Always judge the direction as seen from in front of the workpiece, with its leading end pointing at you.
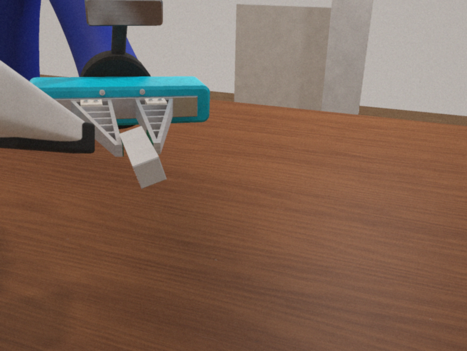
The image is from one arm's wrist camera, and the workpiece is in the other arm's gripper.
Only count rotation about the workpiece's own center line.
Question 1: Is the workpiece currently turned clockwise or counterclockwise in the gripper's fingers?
counterclockwise
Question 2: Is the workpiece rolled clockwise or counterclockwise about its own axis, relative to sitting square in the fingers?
counterclockwise
